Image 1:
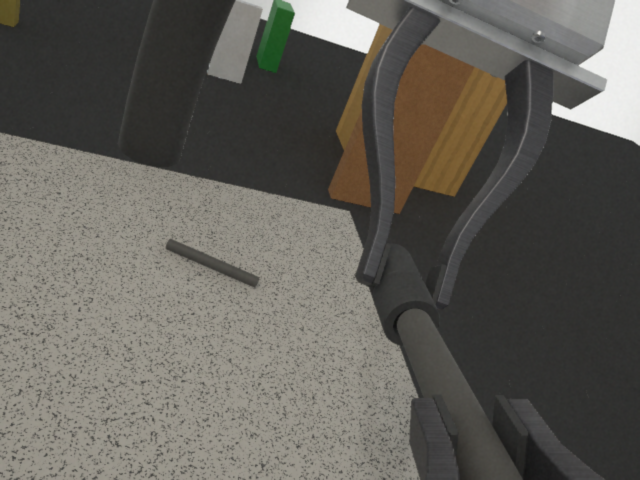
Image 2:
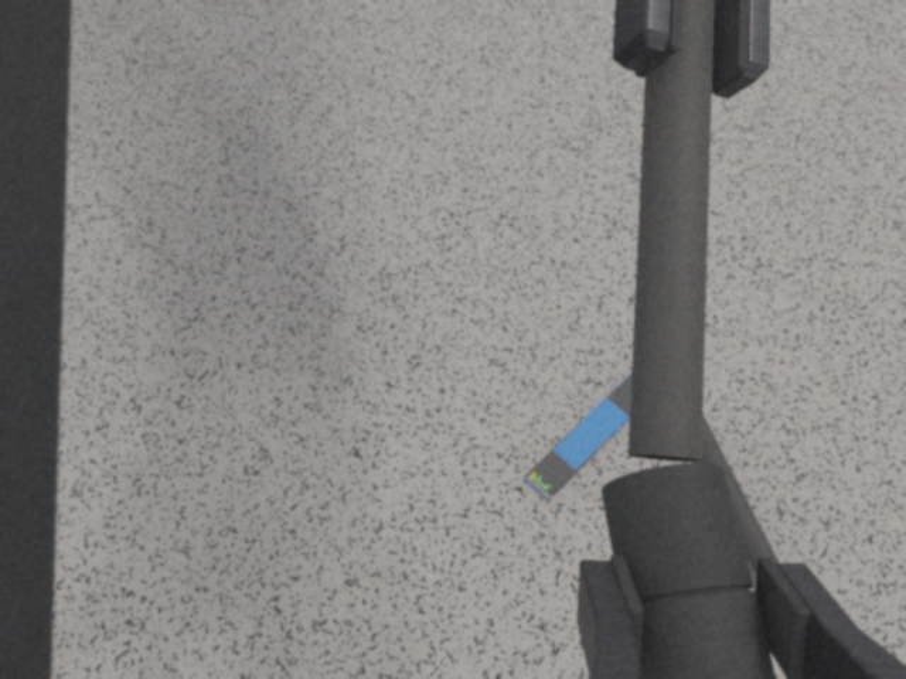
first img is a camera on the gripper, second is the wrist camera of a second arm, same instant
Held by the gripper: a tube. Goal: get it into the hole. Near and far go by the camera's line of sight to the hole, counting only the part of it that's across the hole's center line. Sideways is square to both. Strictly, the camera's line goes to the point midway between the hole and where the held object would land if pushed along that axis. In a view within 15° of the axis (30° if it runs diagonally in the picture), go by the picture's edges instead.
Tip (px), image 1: (414, 325)
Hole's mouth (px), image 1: (412, 324)
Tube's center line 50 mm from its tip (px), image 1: (450, 401)
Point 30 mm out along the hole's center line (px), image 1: (439, 388)
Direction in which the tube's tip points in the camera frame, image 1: [-0.01, -0.21, 0.98]
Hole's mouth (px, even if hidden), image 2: (661, 479)
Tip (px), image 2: (664, 458)
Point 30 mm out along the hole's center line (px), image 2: (623, 305)
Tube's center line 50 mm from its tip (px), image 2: (675, 154)
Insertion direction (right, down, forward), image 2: [0.11, 0.91, -0.40]
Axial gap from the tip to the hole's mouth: 2.9 mm
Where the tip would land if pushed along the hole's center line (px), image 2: (668, 476)
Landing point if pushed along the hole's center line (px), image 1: (412, 319)
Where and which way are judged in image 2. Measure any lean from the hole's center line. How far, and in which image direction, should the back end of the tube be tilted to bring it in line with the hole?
14° to the left
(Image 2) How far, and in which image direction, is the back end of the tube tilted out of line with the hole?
14° to the right
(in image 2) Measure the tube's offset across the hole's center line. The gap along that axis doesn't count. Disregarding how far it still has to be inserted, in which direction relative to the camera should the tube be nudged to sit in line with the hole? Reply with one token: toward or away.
away
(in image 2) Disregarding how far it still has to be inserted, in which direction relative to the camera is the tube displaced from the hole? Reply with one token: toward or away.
toward
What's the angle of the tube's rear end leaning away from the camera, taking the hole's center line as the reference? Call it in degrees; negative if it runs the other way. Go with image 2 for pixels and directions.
-9
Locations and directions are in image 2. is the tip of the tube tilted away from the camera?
yes
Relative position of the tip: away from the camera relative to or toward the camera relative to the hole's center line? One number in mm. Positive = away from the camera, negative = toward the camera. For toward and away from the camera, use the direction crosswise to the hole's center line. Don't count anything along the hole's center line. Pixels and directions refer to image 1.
-1.6
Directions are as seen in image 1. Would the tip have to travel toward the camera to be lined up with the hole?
No
